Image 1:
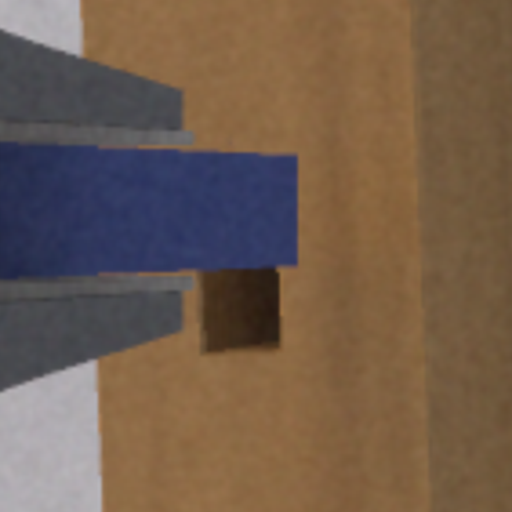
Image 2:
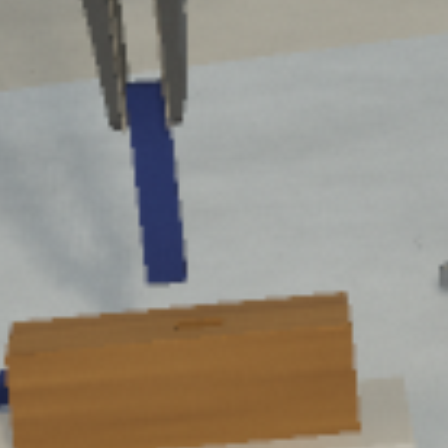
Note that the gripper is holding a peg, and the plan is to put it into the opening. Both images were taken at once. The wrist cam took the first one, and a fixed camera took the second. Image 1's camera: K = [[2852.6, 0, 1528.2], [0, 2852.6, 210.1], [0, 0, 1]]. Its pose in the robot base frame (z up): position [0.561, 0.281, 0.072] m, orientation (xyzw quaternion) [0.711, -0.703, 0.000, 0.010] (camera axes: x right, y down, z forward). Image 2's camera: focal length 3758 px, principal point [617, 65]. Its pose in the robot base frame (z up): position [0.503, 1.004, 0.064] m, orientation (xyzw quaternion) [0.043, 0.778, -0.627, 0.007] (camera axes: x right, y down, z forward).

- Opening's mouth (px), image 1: [239, 290]
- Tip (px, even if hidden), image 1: [269, 210]
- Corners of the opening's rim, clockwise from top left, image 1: [198, 230], [275, 228], [280, 349], [203, 352]
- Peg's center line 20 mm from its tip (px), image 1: [113, 210]
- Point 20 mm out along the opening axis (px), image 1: [90, 304]
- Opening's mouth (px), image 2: [199, 323]
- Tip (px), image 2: [167, 281]
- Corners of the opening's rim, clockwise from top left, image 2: [177, 321], [222, 317], [222, 325], [177, 329]
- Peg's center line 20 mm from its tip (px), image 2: [155, 172]
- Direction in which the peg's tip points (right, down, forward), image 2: [0.08, 0.97, 0.23]
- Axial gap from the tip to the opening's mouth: 7 mm
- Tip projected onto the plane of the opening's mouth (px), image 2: [170, 318]
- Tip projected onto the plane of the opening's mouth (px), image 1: [313, 209]
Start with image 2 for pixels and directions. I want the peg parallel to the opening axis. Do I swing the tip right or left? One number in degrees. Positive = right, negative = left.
-1
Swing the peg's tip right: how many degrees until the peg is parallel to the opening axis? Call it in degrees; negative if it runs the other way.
-1
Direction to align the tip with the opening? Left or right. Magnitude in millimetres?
5 mm right
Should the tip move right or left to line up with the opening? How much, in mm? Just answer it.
5 mm right
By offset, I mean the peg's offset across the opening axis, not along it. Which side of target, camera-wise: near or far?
Far.
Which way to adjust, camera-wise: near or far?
Near.
